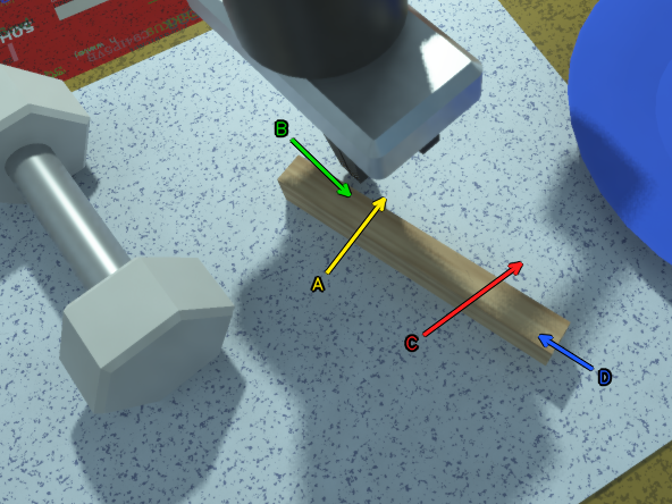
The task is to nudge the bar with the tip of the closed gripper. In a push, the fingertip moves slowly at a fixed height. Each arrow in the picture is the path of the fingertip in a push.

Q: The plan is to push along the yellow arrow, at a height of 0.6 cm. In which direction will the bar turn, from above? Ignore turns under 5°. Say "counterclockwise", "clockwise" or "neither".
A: clockwise
